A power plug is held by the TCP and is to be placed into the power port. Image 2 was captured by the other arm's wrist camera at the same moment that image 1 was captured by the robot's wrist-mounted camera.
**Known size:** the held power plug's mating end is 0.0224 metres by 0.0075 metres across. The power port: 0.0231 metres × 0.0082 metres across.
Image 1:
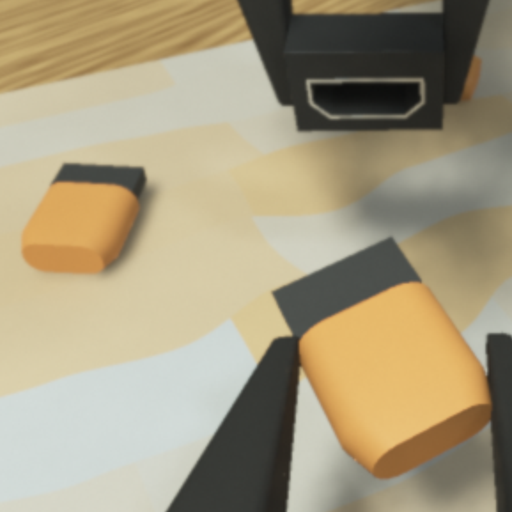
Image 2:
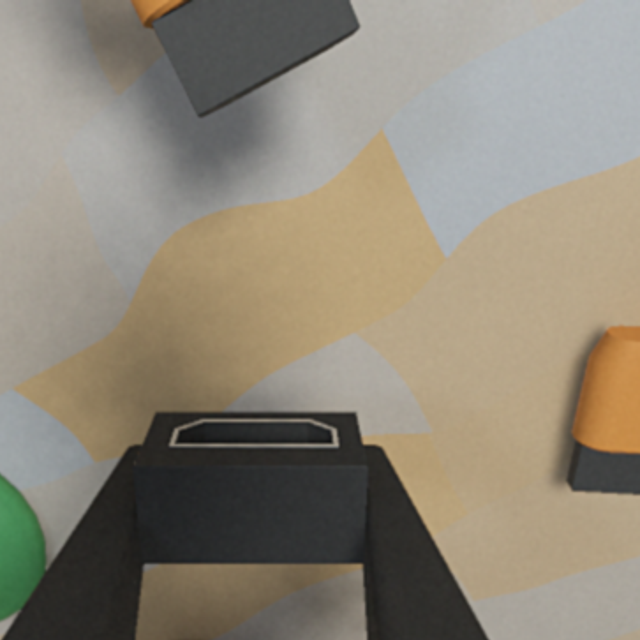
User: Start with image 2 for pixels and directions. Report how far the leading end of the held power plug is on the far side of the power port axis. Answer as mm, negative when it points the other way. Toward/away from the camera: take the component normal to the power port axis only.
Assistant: 4.0
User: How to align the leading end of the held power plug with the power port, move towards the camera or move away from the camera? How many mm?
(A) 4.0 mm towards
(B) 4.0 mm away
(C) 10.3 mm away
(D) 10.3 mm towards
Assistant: A
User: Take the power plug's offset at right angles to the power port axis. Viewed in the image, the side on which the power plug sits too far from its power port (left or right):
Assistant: Right
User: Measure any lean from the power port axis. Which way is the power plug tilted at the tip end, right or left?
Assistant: Right
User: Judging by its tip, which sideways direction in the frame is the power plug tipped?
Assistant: Right
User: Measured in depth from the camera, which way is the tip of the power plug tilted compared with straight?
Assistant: Toward the camera
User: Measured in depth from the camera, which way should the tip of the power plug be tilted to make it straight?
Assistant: Away from the camera
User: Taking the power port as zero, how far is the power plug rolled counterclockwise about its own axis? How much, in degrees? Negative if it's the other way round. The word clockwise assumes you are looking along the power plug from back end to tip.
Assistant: 7
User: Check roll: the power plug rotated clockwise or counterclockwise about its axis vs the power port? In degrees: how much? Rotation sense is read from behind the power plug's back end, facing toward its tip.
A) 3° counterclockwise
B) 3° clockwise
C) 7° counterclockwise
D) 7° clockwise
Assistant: C
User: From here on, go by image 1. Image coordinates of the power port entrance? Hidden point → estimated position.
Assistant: (366, 98)
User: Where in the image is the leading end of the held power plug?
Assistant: (336, 276)
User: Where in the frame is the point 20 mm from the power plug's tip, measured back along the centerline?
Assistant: (386, 360)
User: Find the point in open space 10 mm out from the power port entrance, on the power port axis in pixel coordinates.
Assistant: (364, 126)
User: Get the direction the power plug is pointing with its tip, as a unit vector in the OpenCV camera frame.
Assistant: [-0.47, -0.69, 0.55]
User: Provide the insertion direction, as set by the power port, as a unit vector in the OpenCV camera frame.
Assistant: [-0.02, -0.75, 0.66]
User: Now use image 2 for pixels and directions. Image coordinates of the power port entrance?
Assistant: (255, 432)
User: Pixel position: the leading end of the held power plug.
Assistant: (277, 76)
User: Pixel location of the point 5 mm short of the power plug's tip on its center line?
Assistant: (258, 36)
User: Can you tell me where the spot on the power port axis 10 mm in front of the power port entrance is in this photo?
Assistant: (253, 369)
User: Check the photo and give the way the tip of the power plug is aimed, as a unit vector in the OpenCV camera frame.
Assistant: [0.45, 0.83, 0.33]
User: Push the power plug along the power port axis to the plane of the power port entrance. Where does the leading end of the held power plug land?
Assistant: (279, 421)
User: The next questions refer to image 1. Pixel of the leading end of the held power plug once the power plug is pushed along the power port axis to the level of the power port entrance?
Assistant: (351, 115)
